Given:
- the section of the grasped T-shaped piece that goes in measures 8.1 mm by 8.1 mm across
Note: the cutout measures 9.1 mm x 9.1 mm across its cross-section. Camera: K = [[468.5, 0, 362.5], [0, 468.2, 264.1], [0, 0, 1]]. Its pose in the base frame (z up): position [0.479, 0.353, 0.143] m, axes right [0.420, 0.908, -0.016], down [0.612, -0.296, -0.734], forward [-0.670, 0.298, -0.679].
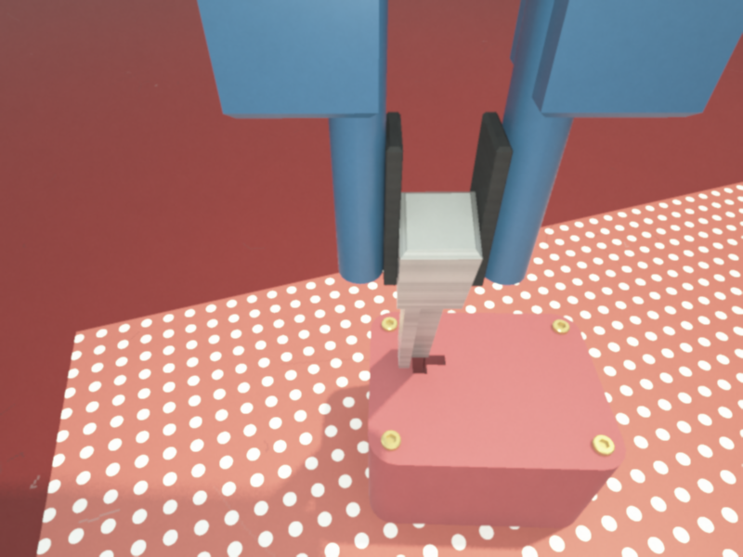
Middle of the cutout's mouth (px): (428, 359)
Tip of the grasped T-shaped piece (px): (413, 353)
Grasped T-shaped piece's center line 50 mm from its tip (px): (429, 273)
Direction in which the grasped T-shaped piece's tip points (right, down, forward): [0.04, 0.45, 0.89]
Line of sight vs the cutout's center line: 36°
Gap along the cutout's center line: 2.6 mm
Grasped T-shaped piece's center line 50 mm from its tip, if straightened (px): (427, 200)
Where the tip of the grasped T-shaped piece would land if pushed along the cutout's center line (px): (412, 359)

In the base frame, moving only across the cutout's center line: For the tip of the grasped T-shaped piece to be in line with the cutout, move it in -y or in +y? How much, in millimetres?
+y, 3.9 mm

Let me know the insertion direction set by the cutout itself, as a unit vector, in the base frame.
[0.00, 0.00, -1.00]

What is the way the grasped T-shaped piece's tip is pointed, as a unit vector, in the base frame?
[-0.31, 0.17, -0.94]

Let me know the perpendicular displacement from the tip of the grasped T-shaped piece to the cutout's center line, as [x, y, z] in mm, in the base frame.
[2.1, 3.9, 0.0]

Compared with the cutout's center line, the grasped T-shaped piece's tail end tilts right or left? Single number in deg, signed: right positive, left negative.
2

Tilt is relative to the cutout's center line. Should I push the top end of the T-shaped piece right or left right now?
Left

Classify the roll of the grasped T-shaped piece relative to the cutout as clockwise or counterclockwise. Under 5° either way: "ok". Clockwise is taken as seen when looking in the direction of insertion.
ok

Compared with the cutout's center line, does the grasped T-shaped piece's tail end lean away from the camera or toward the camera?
Toward

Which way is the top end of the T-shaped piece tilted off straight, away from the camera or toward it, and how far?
Toward the camera, 20 degrees

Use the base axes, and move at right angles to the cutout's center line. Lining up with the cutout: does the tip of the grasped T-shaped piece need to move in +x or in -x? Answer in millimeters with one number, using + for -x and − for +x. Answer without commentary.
-2.1
